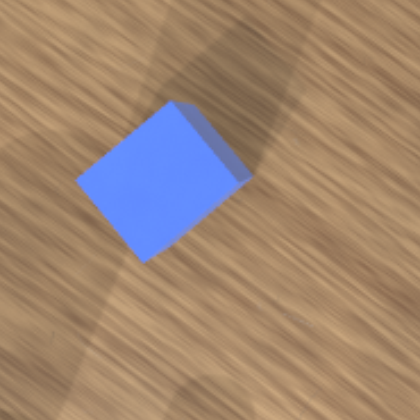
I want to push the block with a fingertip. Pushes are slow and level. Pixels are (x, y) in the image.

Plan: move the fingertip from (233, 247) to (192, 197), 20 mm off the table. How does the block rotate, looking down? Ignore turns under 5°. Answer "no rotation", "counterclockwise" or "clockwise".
no rotation
